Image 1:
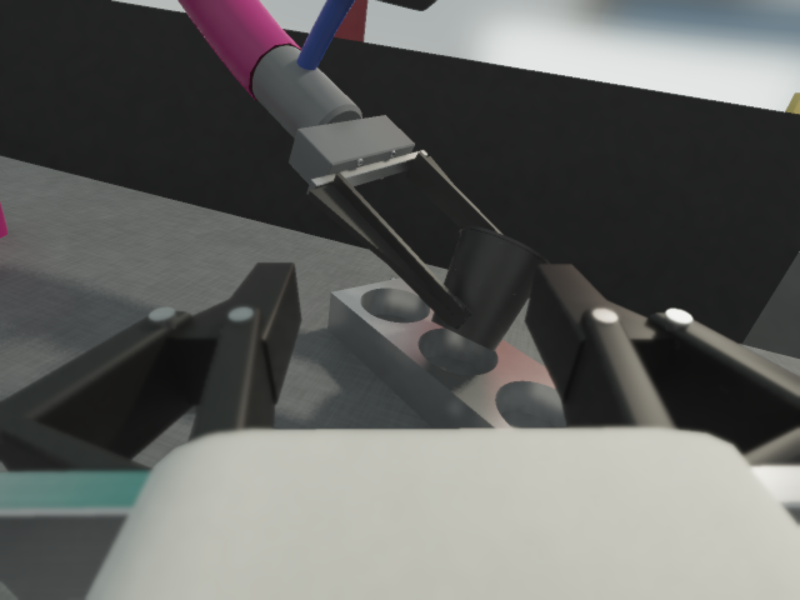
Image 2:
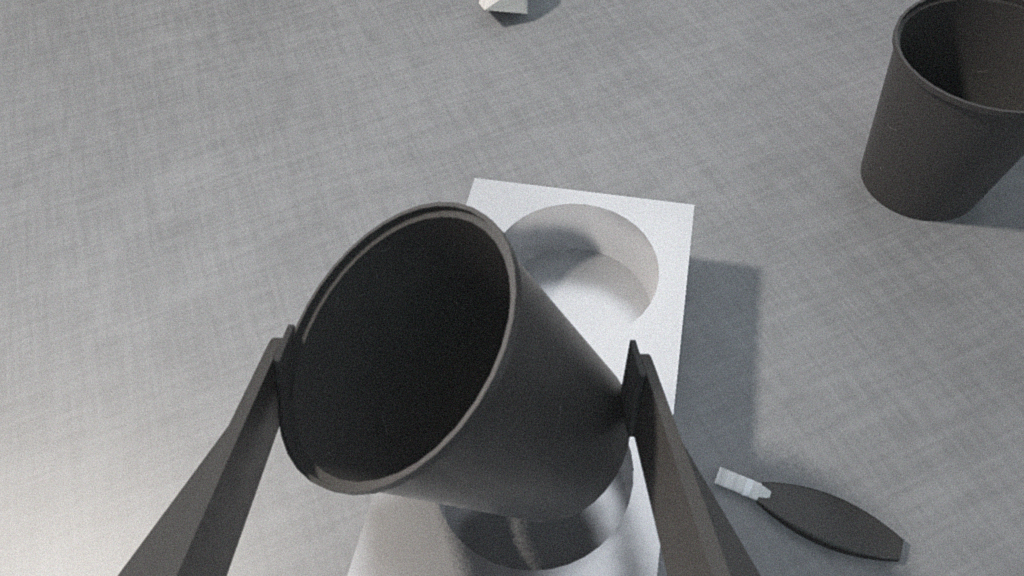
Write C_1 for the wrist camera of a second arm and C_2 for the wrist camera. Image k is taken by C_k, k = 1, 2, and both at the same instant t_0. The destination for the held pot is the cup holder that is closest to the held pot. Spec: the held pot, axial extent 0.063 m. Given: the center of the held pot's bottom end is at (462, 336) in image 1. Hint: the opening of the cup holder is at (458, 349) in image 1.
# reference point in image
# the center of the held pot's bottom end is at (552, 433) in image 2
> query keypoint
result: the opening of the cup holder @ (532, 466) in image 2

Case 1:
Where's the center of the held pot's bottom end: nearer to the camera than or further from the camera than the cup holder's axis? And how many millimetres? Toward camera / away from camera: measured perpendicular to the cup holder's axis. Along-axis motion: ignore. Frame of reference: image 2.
2.8 mm further
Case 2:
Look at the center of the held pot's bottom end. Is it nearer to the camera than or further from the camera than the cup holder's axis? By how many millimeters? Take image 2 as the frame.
2.8 mm further
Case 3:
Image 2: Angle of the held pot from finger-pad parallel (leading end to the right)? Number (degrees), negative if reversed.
39
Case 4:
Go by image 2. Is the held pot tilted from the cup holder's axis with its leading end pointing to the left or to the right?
Right
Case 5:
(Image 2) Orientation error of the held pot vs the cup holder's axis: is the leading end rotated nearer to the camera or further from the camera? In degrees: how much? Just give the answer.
1° further
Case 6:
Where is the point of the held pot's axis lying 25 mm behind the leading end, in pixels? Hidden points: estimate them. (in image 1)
(479, 301)
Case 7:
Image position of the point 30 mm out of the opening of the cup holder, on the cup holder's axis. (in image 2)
(529, 420)
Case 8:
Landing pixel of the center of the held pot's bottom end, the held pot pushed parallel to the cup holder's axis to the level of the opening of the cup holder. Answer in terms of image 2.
(553, 456)
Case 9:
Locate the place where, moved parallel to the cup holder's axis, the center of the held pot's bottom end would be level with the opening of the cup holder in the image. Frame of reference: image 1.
(457, 355)
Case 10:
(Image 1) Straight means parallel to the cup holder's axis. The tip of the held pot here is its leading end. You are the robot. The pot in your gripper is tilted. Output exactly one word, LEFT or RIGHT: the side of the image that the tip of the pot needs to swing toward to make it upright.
RIGHT
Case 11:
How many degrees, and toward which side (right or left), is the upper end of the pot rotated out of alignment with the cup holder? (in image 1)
11° to the right
